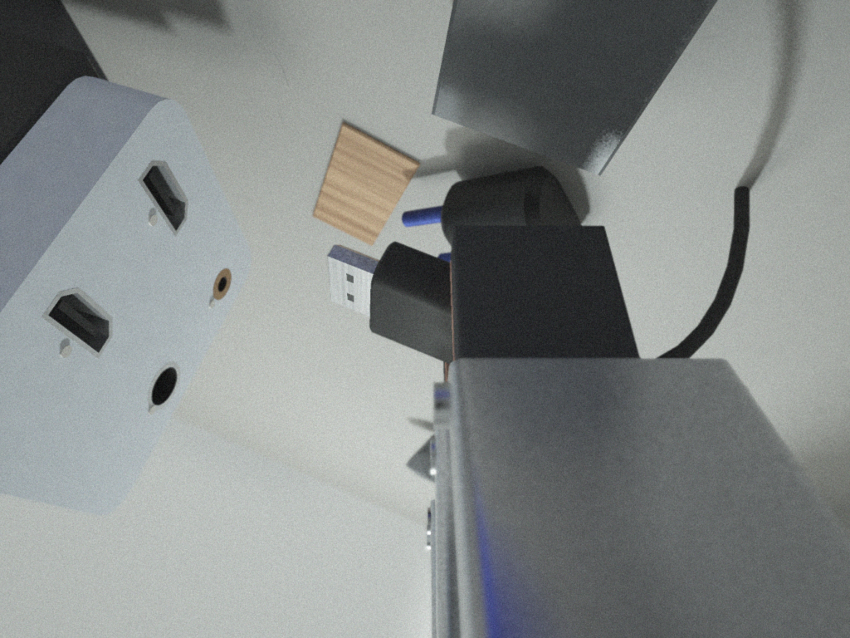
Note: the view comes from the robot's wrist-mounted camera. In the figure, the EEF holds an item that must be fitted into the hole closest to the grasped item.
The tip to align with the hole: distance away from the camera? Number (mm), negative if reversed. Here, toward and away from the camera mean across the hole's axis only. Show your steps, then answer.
Tip at (334, 270), hole at (167, 196)
Gap along the axis ≈ 32.2 mm
Pushed straight in, it lands at (172, 219)
Its miss has a component of 10.9 px farther from the camera
Scale that way ≈ 3.32 px/mm
Offset = 10.9 / 3.32 = 3.3 mm
Final answer: -3.3
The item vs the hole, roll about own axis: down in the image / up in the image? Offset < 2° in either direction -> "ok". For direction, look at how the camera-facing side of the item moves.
up
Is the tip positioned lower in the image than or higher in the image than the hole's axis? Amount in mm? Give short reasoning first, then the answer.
Tip at (334, 270), hole at (167, 196)
Gap along the axis ≈ 32.2 mm
Pushed straight in, it lands at (172, 219)
Its miss has a component of 20.4 px down in the image
Scale that way ≈ 5.52 px/mm
Offset = 20.4 / 5.52 = 3.7 mm
Final answer: 3.7 mm lower
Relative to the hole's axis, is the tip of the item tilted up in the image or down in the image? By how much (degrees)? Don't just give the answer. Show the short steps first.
Tip at (334, 270)
20 mm back along its center line: (437, 311)
If it were straight, that would be at (440, 303)
The difference has a component of 8.2 px down in the image
At about 5.75 px/mm, that's 8.2 / 5.75 = 1.4 mm
Its rear end leans asin(1.4 / 20) = 4° that way, so its tip points up in the image
Final answer: 4° up
